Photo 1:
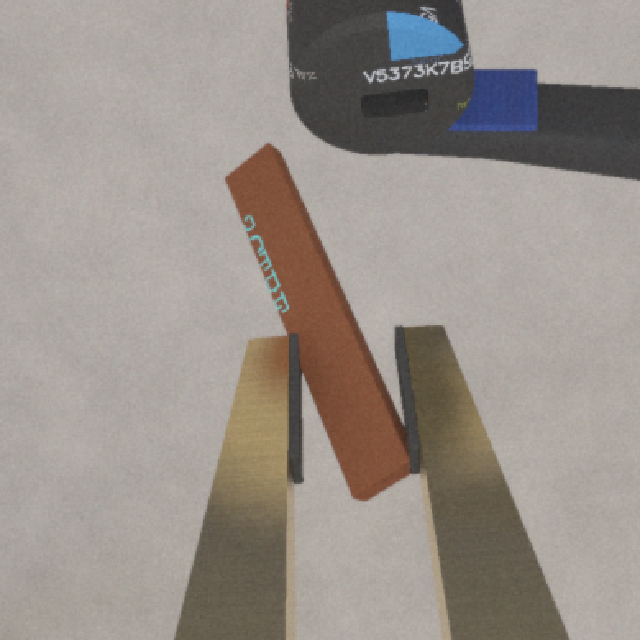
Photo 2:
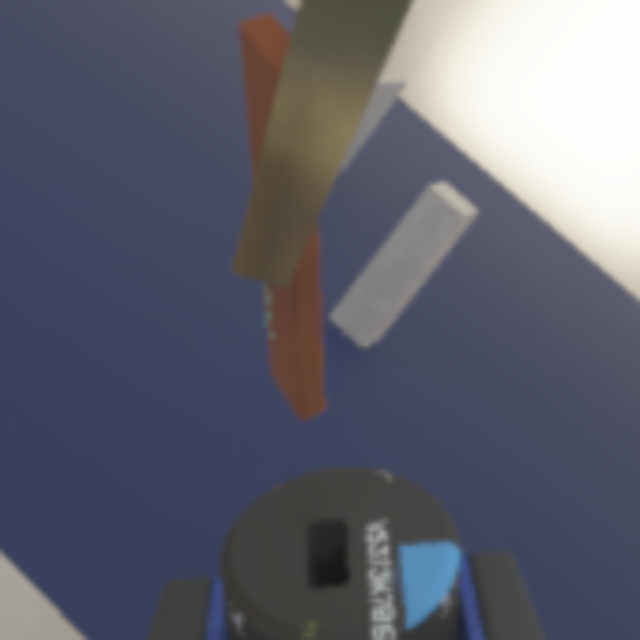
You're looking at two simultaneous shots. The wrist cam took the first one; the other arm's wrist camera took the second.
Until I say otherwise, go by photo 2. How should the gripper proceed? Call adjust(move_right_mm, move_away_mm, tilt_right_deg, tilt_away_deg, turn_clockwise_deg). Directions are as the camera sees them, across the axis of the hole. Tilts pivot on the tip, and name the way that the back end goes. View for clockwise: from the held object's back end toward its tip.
adjust(3.2, -27.7, 0, 17, 27)

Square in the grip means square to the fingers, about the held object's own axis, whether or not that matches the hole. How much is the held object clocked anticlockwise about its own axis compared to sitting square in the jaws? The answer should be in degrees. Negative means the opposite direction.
+31
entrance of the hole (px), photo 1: (395, 103)
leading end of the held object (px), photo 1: (253, 165)
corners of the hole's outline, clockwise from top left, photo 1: (359, 95), (428, 87), (429, 111), (362, 119)
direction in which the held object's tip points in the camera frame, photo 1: [-0.37, -0.82, 0.44]
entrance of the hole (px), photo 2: (327, 552)
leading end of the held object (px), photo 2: (297, 390)
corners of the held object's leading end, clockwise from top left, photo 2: (269, 372), (294, 361), (326, 410), (301, 422)
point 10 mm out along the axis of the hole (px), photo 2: (325, 498)
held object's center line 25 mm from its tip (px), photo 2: (290, 288)
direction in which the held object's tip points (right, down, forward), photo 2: [-0.09, 0.72, 0.69]
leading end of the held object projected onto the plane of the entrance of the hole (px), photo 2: (299, 426)
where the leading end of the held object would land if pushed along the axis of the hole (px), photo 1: (252, 136)
